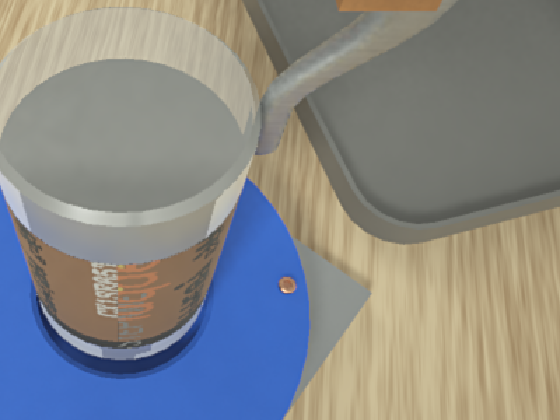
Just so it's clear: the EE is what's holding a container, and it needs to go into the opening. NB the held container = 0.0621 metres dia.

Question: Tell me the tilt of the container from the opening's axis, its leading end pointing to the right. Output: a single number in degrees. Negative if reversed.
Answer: 0
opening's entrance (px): (122, 284)
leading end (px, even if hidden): (121, 275)
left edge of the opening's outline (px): (36, 284)
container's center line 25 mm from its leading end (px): (121, 246)
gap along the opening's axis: 5.8 mm
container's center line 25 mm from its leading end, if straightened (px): (121, 246)
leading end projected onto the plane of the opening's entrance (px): (121, 281)
